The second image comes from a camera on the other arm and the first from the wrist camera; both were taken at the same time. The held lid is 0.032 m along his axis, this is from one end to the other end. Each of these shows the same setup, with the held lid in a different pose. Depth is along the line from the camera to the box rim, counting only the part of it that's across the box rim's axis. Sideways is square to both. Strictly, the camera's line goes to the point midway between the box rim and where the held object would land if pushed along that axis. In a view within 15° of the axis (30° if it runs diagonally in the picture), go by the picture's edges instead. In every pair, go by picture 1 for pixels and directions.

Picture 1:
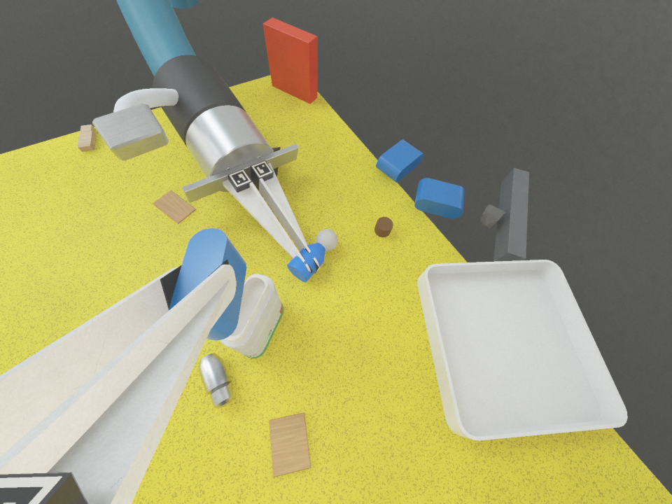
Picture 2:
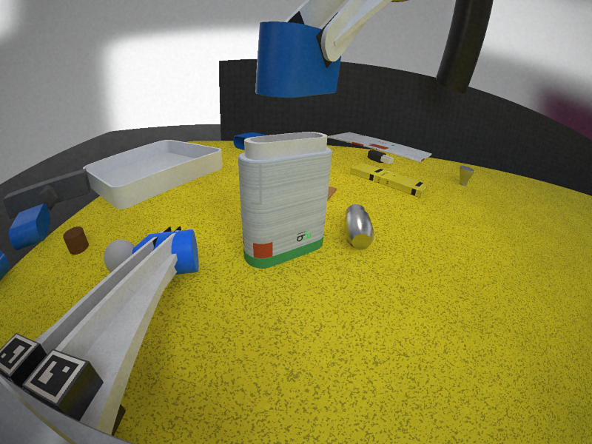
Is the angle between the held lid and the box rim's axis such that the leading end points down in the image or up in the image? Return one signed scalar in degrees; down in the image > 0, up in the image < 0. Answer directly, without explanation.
3
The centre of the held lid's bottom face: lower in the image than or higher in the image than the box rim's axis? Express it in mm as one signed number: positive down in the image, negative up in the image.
1
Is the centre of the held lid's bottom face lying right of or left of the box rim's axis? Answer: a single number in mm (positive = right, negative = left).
-6
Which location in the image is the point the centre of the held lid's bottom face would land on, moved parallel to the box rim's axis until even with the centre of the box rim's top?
(236, 306)
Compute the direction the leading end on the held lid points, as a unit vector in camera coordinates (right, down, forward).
[0.06, 0.50, 0.86]

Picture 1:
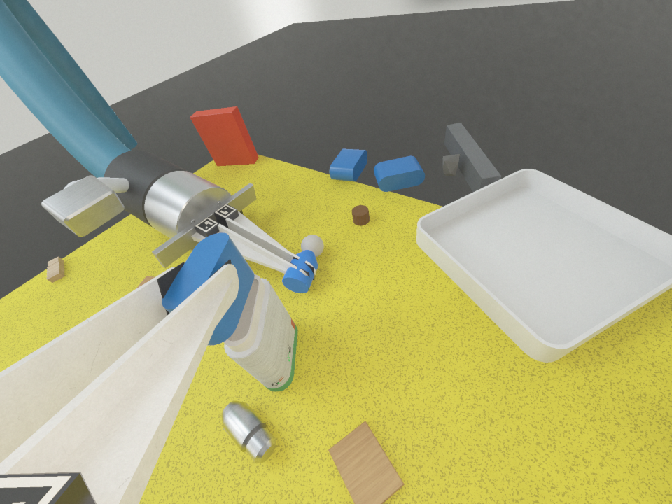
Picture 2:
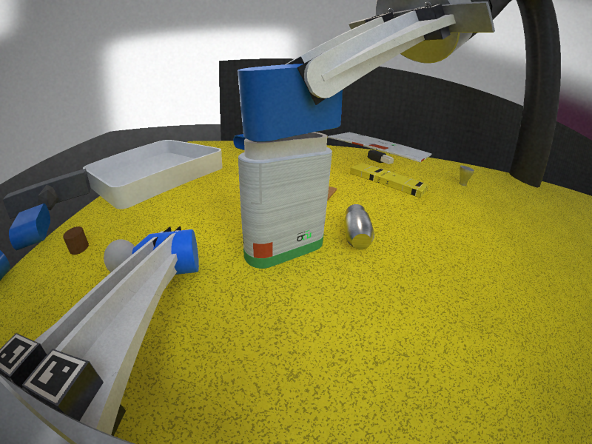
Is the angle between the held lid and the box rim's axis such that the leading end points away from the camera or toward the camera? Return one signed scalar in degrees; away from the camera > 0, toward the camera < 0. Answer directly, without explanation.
-8
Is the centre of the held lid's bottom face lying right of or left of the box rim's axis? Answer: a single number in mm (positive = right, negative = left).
-4
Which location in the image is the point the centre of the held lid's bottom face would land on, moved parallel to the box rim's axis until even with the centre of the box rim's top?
(234, 308)
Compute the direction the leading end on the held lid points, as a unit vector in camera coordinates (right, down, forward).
[0.26, 0.72, 0.64]

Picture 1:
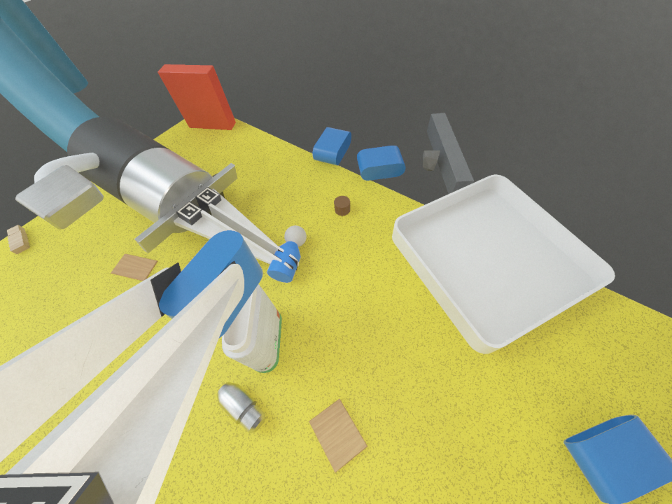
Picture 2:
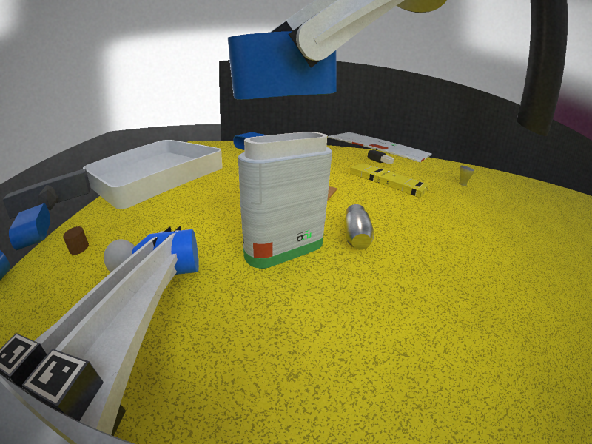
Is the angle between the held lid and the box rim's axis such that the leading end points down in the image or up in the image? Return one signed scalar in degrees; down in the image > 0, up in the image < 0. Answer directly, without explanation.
7
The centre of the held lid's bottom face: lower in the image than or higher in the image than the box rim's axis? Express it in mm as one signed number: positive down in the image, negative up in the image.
0
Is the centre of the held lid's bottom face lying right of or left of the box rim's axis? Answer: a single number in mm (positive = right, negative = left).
4
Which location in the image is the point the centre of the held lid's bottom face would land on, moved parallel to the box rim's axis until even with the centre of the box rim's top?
(244, 312)
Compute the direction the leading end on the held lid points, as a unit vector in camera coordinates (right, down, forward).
[0.14, 0.62, 0.77]

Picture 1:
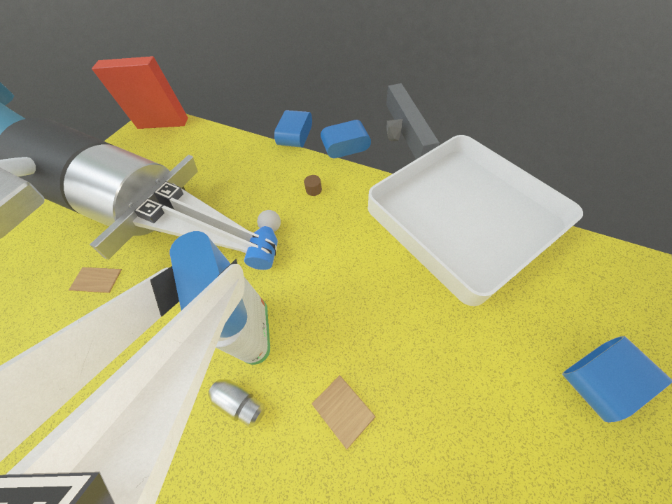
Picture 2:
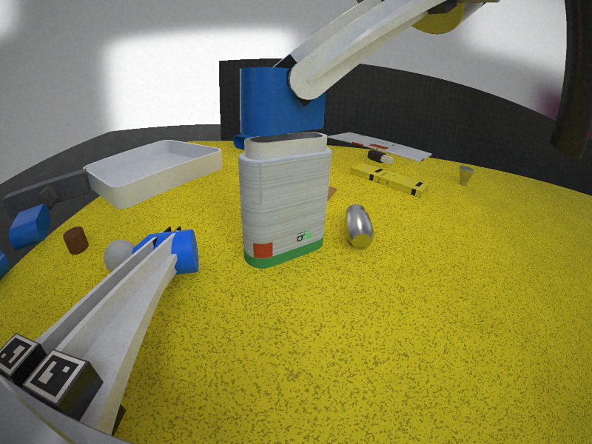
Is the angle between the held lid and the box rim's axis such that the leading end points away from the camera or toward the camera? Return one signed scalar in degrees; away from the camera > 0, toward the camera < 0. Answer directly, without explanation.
0
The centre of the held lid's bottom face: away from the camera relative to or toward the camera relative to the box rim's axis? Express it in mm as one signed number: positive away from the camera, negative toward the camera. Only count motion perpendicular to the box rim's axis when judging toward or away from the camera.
-3
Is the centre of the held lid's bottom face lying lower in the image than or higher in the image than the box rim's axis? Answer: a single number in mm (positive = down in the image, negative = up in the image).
-3
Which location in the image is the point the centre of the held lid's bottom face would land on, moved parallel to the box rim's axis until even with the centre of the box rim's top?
(224, 297)
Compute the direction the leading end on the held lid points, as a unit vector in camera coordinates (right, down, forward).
[0.06, 0.50, 0.86]
